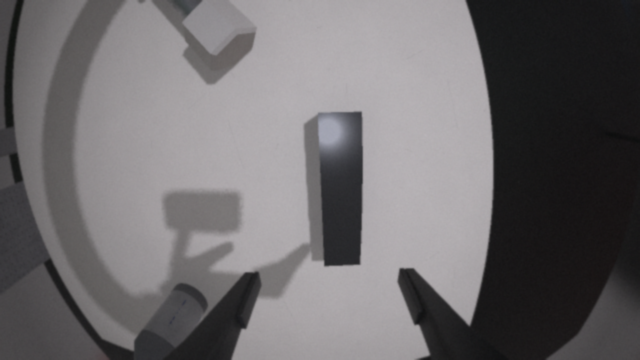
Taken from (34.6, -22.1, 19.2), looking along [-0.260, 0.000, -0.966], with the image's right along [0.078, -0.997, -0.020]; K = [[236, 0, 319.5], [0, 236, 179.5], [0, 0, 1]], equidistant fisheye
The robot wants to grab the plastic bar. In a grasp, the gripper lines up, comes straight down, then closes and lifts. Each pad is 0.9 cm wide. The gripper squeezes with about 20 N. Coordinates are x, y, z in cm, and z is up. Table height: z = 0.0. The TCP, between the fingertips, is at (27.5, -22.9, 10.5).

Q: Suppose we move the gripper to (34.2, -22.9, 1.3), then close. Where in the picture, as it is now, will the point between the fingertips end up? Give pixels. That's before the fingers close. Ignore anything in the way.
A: (335, 124)

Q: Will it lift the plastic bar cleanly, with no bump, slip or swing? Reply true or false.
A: true

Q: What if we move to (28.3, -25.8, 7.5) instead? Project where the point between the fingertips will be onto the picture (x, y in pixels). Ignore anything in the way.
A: (379, 238)

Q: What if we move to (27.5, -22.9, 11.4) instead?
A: (328, 291)
